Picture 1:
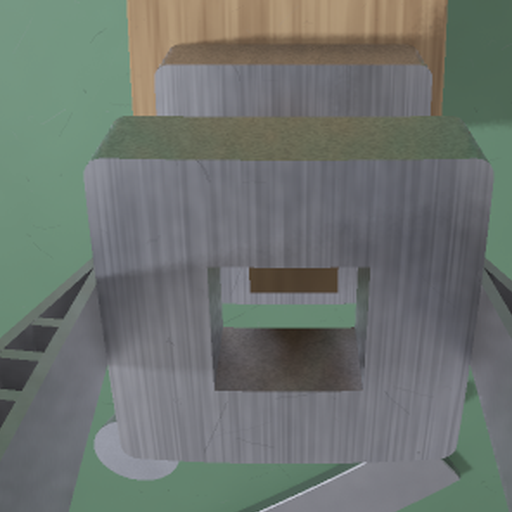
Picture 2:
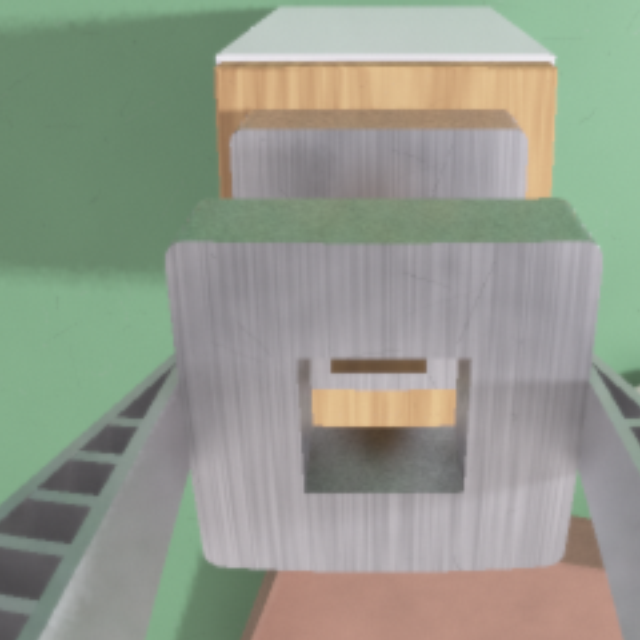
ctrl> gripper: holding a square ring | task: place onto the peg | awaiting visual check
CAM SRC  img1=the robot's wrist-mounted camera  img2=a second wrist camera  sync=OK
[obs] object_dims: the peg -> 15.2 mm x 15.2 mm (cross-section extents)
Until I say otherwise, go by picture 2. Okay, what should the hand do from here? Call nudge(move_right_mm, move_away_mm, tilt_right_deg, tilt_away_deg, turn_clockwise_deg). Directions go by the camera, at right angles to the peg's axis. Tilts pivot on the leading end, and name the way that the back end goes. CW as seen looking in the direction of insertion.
nudge(-0.8, -1.5, 0, 0, 0)
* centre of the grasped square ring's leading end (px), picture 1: [288, 272]
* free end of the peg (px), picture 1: [293, 255]
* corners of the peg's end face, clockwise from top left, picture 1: [247, 215], [340, 215], [337, 292], [249, 292]
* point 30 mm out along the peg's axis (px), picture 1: [295, 364]
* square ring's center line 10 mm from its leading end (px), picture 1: [288, 307]
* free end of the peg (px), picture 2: [378, 332]
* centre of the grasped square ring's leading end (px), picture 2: [383, 366]
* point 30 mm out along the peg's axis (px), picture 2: [377, 445]
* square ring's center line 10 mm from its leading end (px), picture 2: [383, 403]
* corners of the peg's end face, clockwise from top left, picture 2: [328, 288], [428, 288], [426, 373], [331, 373]
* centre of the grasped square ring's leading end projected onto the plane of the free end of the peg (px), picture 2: [383, 340]
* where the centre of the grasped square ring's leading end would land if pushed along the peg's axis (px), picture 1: [289, 248]

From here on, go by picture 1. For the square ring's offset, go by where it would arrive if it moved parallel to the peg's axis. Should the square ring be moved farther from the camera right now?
Yes

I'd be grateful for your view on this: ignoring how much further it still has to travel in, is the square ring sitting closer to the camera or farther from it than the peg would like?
closer
